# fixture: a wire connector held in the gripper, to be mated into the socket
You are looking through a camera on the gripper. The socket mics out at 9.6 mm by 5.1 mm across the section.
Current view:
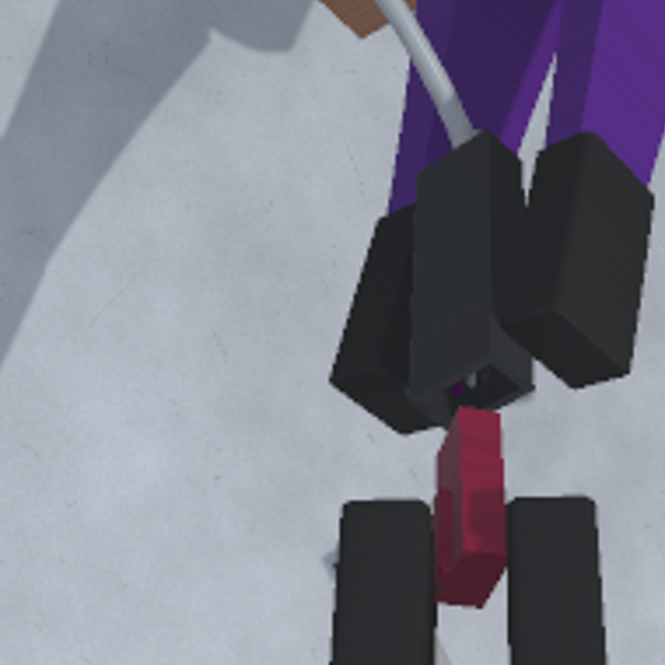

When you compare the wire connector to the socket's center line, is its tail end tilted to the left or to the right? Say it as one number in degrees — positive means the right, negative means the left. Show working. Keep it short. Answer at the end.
Tip at [467, 433]
10 mm back along its center line: [470, 511]
If it were straight, that would be at [467, 510]
The difference has a component of 2.6 px to the right
At about 9.89 px/mm, that's 2.6 / 9.89 = 0.3 mm
Its tail end leans asin(0.3 / 10) = 2° that way, so its tip points to the left
Answer: 2
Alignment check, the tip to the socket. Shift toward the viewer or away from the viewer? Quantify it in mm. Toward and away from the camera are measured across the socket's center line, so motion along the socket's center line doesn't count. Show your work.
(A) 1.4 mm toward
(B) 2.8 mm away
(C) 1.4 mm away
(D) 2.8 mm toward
Tip at [467, 433], socket at [471, 395]
Gap along the axis ≈ 4.1 mm
Pushed straight in, it lands at [467, 403]
Its miss has a component of 8.5 px away from the viewer
Scale that way ≈ 6.03 px/mm
Offset = 8.5 / 6.03 = 1.4 mm
Answer: A
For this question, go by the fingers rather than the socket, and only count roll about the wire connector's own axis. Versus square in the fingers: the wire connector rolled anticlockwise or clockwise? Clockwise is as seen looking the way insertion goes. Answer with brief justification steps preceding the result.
Across its tip, its midline runs from [446, 430] to [487, 436]
Square in the fingers, that would run from [446, 434] to [488, 432]
So it's rolled about 18° clockwise
Answer: clockwise
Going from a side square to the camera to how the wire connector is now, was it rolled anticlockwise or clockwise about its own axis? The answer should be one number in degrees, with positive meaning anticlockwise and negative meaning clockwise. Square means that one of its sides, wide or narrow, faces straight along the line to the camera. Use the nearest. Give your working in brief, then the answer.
Across its tip, its midline runs from [446, 430] to [487, 436]
Square to the camera, that would run from [446, 434] to [488, 432]
So it's rolled about 17° clockwise
Answer: -17
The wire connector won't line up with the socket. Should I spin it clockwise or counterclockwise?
Spin it 34° clockwise.
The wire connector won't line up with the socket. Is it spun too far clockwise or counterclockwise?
It's spun 34° too far counterclockwise.
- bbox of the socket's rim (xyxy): [421, 363, 521, 425]
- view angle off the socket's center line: 49°
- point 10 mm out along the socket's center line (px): [471, 469]
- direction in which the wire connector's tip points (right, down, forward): [-0.05, -0.76, 0.65]
